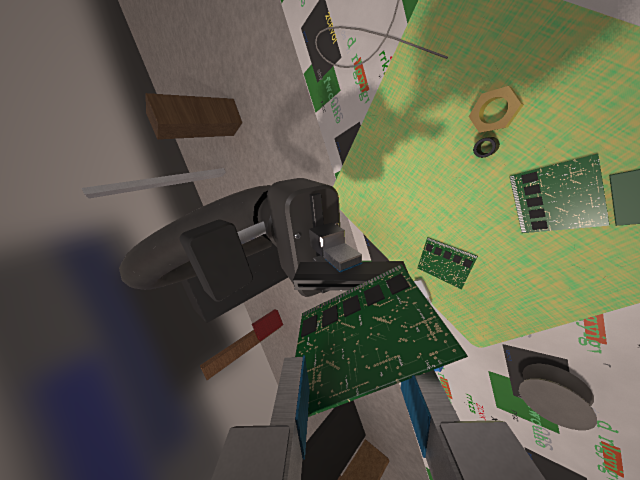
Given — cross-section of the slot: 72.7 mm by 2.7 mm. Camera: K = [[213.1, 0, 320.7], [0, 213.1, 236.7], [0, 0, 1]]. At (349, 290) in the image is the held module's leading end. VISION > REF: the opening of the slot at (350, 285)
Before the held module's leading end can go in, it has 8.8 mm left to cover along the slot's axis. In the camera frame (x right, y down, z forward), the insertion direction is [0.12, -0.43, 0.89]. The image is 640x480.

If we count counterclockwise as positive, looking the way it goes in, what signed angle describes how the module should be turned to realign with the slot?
-27°
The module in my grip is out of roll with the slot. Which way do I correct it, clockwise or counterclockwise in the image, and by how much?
Clockwise, by 27°.
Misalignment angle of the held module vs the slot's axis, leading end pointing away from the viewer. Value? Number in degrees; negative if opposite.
6
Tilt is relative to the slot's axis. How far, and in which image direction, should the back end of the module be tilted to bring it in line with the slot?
6° to the left
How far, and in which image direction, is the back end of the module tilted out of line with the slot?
6° to the right
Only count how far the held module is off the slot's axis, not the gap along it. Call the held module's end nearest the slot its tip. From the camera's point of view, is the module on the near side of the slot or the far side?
The near side.
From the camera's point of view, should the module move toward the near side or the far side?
Toward the far side.
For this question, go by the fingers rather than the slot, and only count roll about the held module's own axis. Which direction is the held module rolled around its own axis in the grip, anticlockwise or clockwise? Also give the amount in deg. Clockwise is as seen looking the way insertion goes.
anticlockwise, 27°
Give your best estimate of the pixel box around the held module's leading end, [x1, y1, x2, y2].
[304, 265, 400, 313]
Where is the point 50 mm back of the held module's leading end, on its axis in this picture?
(362, 359)
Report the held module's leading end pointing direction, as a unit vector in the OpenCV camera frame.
[0.03, -0.33, 0.94]
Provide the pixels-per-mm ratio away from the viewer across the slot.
1.2
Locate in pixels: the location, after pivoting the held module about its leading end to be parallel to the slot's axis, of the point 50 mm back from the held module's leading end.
(349, 367)
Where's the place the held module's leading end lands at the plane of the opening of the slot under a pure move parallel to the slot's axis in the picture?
(349, 282)
